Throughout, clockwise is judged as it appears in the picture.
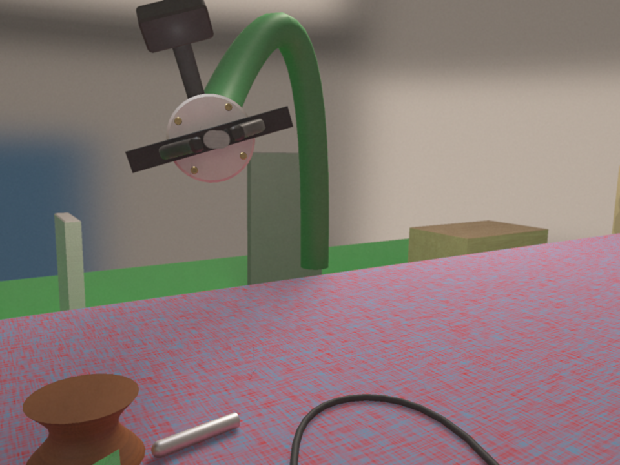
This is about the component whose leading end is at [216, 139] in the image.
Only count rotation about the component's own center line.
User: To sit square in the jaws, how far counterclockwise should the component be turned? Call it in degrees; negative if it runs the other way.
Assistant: 17.0
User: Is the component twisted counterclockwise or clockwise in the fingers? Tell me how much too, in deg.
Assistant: 17.0° clockwise
